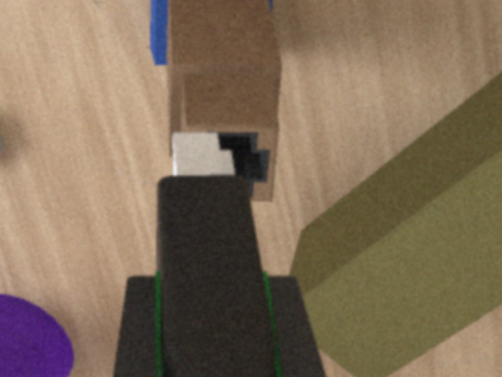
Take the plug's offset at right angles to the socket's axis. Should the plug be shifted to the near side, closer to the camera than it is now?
No
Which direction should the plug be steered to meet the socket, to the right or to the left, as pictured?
It should be steered to the right.
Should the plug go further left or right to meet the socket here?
right
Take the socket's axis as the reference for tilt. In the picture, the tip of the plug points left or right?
left
